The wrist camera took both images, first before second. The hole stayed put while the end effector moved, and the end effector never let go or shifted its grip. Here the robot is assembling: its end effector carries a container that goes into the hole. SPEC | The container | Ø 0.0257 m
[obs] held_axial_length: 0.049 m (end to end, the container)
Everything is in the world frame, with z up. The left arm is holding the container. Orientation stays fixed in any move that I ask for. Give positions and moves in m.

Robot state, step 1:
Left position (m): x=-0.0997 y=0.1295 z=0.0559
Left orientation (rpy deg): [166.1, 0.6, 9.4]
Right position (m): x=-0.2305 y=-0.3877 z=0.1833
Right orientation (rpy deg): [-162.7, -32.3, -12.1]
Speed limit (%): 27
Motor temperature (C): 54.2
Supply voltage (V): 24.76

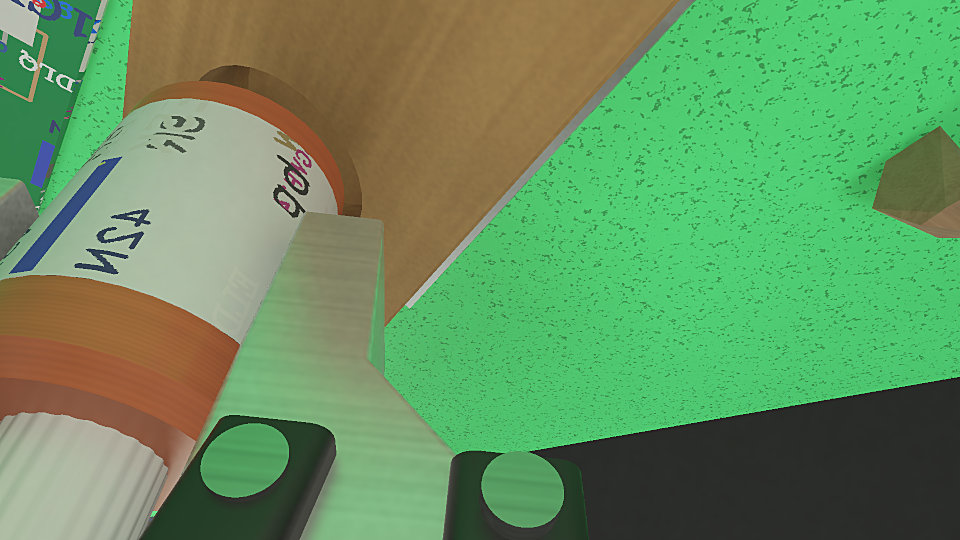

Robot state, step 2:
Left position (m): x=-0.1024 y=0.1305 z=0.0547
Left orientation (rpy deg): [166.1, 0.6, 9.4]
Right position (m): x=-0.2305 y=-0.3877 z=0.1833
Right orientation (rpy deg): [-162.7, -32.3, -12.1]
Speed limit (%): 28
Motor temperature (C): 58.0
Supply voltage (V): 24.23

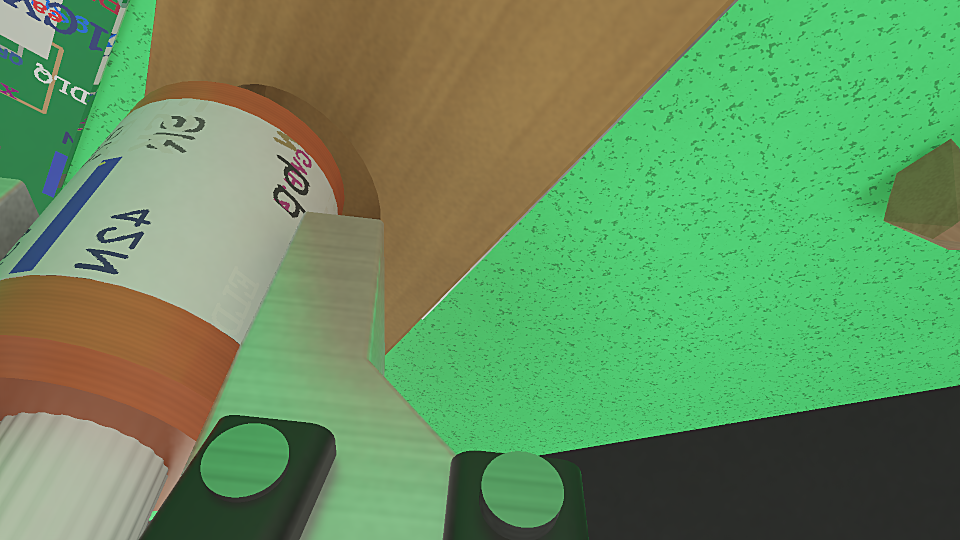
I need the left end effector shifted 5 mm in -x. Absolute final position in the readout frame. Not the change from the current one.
x=-0.1074 y=0.1305 z=0.0547
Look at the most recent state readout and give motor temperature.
58.0 C
